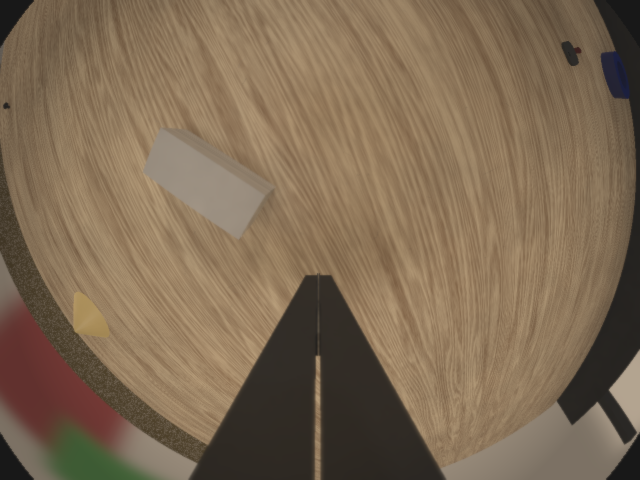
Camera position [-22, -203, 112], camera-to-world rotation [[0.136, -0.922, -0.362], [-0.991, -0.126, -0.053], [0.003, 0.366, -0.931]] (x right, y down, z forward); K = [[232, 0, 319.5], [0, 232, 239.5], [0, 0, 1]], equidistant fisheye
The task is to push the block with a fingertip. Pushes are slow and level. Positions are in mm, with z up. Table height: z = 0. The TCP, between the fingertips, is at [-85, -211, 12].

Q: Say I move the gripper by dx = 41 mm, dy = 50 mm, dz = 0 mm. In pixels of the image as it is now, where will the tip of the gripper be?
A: [223, 192]

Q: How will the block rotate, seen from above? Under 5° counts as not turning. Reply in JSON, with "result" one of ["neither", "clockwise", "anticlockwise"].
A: {"result": "neither"}
